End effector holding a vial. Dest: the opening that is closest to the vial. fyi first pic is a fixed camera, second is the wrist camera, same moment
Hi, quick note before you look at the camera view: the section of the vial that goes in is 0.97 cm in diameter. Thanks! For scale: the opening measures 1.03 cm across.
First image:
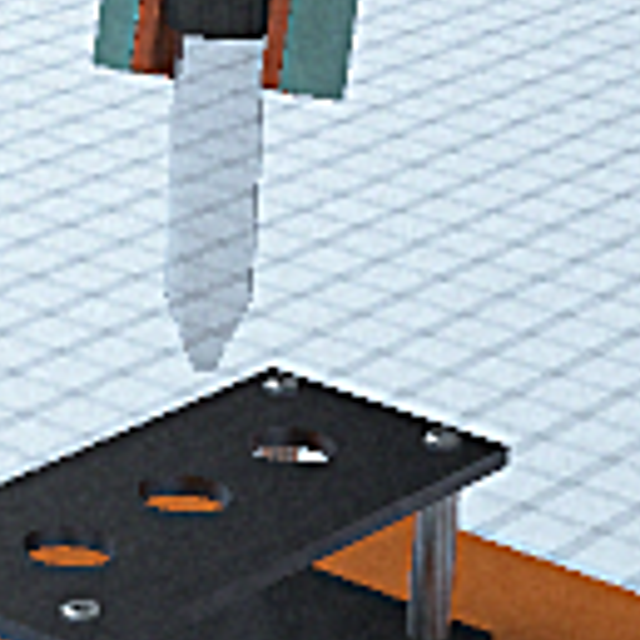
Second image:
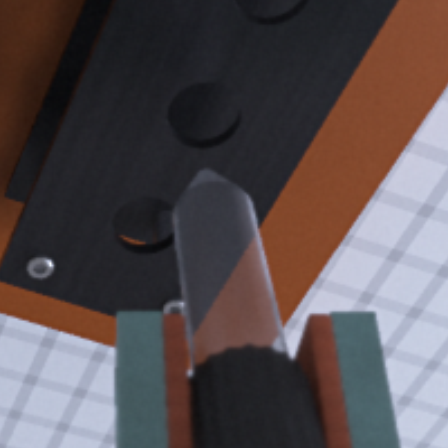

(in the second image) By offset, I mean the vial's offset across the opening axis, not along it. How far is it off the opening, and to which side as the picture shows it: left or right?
1 mm to the left
